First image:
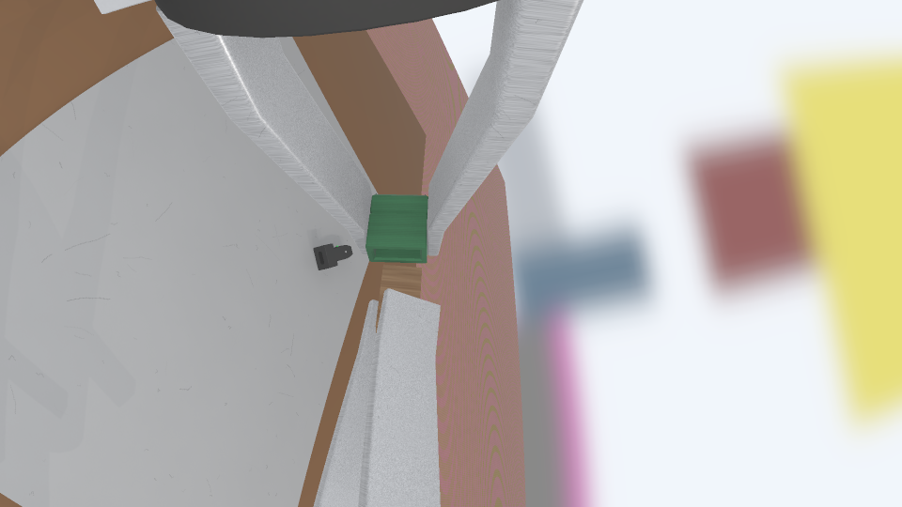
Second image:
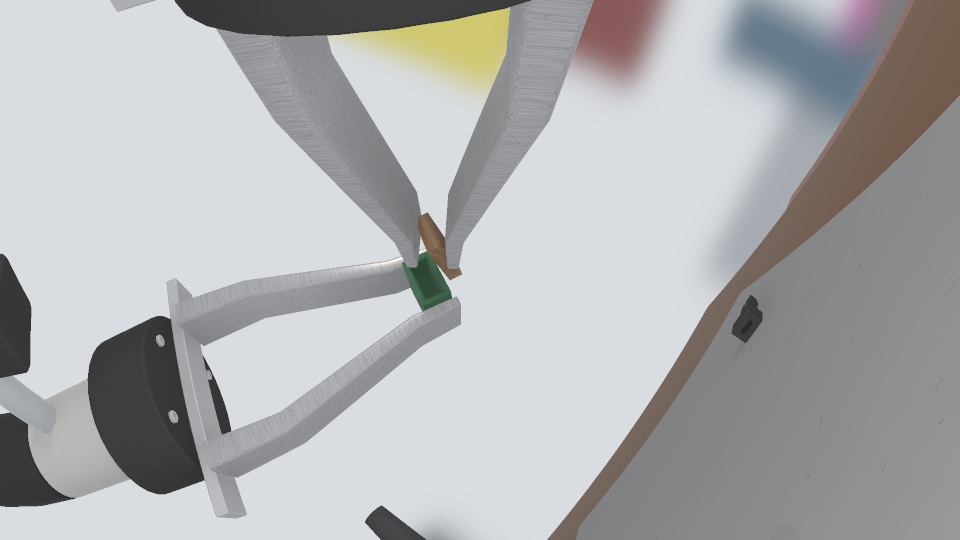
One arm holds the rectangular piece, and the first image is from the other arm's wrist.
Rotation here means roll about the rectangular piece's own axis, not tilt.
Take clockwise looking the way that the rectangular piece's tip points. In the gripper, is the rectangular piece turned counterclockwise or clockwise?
counterclockwise
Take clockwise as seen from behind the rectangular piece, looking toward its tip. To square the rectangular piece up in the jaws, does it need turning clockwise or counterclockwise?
clockwise
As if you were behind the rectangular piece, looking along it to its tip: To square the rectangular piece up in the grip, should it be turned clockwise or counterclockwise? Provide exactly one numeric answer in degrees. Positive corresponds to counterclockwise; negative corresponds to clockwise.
-24
